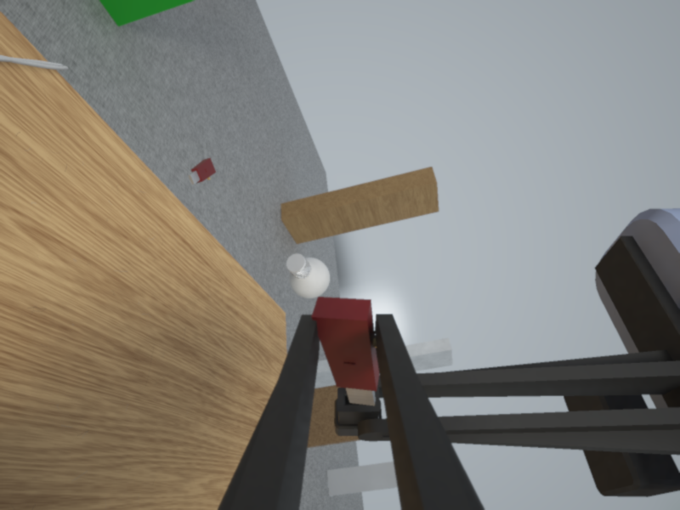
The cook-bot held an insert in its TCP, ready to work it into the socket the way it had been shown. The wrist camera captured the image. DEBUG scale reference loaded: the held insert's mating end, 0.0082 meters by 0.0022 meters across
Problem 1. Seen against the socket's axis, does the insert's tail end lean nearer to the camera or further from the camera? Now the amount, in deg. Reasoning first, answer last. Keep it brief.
Tip at x=362, y=401
30 mm back along its center line: x=350, y=345
If it were straight, that would be at x=365, y=362
The difference has a component of 16.7 px further from the camera
At about 3.52 px/mm, that's 16.7 / 3.52 = 4.7 mm
Its tail end leans asin(4.7 / 30) = 9° that way, so its tip points nearer to the camera
Answer: Further, 9°

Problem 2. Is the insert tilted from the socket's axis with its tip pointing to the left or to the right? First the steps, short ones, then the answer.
Tip at x=362, y=401
30 mm back along its center line: x=350, y=345
If it were straight, that would be at x=365, y=362
The difference has a component of 16.4 px to the left
At about 3.76 px/mm, that's 16.4 / 3.76 = 4.4 mm
Its tail end leans asin(4.4 / 30) = 8° that way, so its tip points to the right
Answer: Right

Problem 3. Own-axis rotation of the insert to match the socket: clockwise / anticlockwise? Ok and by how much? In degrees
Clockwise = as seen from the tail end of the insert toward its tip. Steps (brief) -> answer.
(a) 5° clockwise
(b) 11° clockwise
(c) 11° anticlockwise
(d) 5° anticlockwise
Across its tip, its midline runs from x=351, y=399 to x=374, y=402
Matched to the socket, that would run from x=350, y=402 to x=374, y=400
So it's rolled about 11° clockwise
Answer: c

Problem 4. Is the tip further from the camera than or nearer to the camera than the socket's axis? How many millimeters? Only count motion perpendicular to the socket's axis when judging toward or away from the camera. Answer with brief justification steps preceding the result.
Tip at x=362, y=401, socket at x=358, y=399
Gap along the axis ≈ 3.9 mm
Pushed straight in, it lands at x=362, y=405
Its miss has a component of 5.7 px nearer to the camera
Scale that way ≈ 3.07 px/mm
Offset = 5.7 / 3.07 = 1.9 mm
Answer: Nearer, 1.9 mm

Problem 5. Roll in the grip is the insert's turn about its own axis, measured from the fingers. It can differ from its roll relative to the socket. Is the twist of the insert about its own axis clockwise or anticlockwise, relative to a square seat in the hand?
Clockwise
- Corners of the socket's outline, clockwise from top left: x=345, y=395, x=371, y=394, x=372, y=403, x=345, y=403
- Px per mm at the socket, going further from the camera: 3.0
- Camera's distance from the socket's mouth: 14.1 cm
